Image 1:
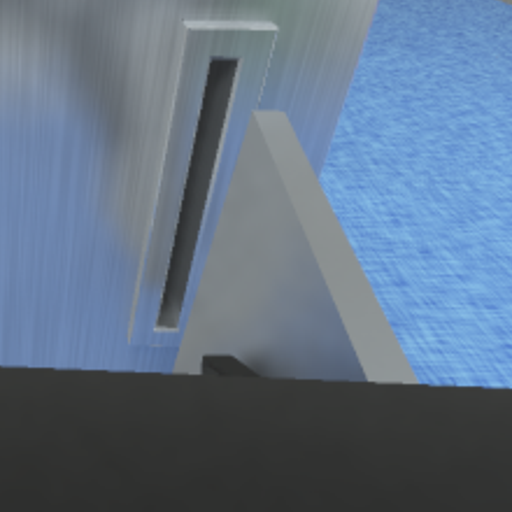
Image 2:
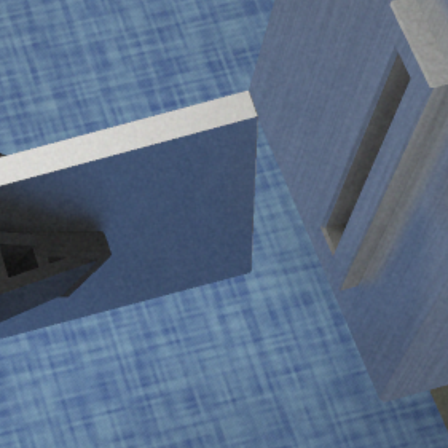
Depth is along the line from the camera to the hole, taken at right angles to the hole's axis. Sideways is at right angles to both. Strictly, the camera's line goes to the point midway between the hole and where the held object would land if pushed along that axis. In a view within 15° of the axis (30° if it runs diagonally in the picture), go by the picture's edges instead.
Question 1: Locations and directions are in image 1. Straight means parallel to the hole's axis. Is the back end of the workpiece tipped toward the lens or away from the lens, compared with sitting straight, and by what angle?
Away from the lens, 5°

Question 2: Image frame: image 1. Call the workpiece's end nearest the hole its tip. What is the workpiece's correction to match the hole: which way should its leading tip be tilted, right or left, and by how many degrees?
Left, 7 degrees

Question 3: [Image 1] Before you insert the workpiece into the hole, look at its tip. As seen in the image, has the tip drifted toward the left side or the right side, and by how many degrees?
The right side, 7 degrees
